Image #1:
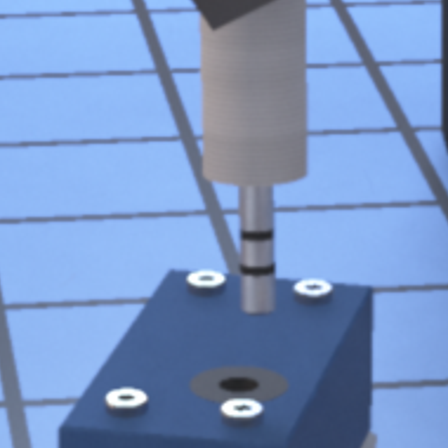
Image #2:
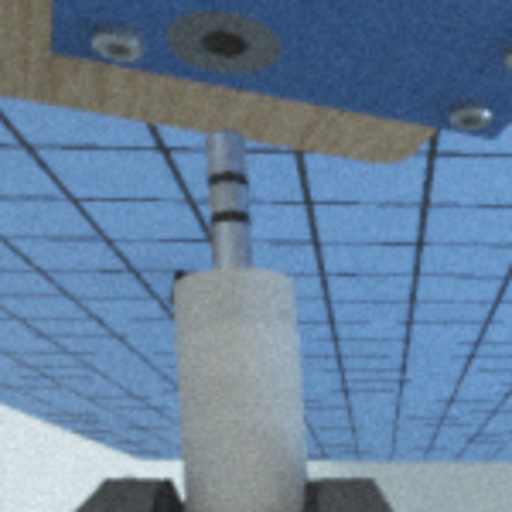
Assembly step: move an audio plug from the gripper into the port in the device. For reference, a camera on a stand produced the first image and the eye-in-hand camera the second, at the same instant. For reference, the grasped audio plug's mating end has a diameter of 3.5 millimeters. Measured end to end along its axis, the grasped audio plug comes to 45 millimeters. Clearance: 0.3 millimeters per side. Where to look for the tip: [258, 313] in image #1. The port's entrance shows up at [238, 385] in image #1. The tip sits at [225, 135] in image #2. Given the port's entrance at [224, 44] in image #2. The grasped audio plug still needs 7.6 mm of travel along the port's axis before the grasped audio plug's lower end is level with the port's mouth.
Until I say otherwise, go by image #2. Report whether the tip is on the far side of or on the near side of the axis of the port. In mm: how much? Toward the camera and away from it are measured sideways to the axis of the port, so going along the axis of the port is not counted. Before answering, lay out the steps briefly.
Image #2: tip at [225, 135], port at [224, 44]
Image #1: tip at [258, 313], port at [238, 385]
Let g be the gap along the axis, d the offset away from image #2's camera, and s the offset to the right in image #2
s ≈ 0.4 mm
In image #2 it looks 7.5 mm out along the axis: 0.86 g + 0.51 d = 7.5
In image #1 it looks 1.9 mm across the axis (right is positive): 1.0 d + 0.06 s = 1.9
Solving: g = 7.6 mm, d = 1.9 mm
=> Far side, 1.9 mm
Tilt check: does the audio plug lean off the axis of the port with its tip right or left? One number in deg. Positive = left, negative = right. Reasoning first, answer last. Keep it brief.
Tip at [225, 135]
30 mm back along its center line: [246, 471]
If it were straight, that would be at [211, 473]
The difference has a component of 34.1 px right
At about 12.23 px/mm, that's 34.1 / 12.23 = 2.8 mm
Its tail end leans asin(2.8 / 30) = 5° that way, so its tip points left
=> 5
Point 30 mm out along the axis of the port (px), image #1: [237, 94]
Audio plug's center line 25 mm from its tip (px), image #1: [253, 61]
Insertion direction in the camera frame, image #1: [-0.01, 0.88, 0.48]
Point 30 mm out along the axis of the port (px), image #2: [210, 379]
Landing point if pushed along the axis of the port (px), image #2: [228, 56]
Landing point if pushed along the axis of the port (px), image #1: [258, 384]
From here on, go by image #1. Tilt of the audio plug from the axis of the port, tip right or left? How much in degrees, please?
Right, 1°
